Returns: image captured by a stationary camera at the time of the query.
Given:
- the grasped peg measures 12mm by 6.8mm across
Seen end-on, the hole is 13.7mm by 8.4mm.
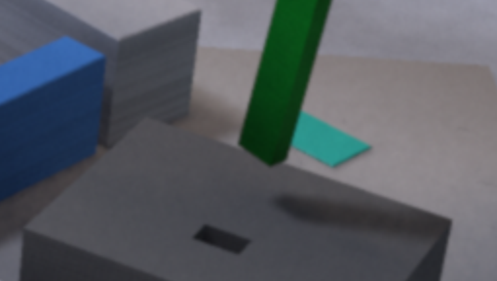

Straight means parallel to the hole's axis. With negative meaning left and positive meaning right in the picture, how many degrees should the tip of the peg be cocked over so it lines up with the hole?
6°

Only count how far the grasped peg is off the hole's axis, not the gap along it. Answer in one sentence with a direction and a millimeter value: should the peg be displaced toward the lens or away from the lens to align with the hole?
It should be displaced 20.7 mm toward the lens.

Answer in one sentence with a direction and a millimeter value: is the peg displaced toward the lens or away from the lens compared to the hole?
It is displaced 20.7 mm away from the lens.

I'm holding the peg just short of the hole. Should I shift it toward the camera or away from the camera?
I should shift it toward the camera.

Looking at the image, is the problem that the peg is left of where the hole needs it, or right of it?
It's right of it.

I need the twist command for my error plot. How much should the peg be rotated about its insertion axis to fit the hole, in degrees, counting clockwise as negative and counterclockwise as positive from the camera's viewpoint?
18°

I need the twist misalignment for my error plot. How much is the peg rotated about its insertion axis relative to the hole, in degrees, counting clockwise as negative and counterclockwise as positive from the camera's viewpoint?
-18°
